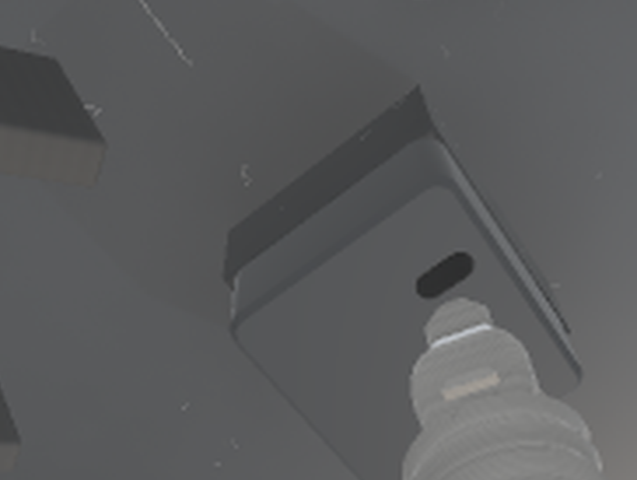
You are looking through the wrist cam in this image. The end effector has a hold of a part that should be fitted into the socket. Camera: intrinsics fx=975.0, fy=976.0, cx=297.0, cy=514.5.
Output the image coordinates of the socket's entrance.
(444, 276)
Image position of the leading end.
(452, 306)
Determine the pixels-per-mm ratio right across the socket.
5.3
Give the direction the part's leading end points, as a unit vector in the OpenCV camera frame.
[0.00, -0.63, 0.78]
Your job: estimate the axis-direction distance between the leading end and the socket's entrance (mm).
24.8 mm
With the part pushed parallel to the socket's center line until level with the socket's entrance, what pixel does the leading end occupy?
(436, 246)
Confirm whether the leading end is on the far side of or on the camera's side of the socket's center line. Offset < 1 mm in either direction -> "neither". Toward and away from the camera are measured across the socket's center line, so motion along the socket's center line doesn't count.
camera's side
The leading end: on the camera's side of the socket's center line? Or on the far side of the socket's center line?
camera's side
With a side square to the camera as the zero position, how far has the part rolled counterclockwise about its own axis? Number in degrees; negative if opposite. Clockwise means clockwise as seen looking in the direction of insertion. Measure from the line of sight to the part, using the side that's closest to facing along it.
3.3
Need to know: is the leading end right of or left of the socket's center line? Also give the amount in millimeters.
0.0 mm
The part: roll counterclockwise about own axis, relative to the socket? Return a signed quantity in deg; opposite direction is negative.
-15.0
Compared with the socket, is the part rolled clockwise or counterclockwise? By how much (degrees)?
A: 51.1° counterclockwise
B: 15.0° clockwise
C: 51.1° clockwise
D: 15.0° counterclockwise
B
